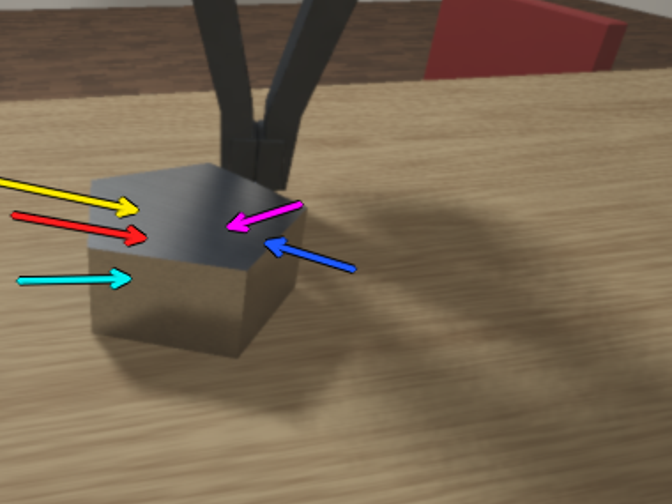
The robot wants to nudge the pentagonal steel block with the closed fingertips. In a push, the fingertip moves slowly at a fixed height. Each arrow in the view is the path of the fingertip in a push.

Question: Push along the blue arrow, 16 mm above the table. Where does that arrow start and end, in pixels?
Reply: From (352, 269) to (267, 243)

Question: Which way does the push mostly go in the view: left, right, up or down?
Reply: left

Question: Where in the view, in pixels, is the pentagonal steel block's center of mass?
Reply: (186, 250)

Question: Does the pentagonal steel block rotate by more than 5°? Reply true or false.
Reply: true
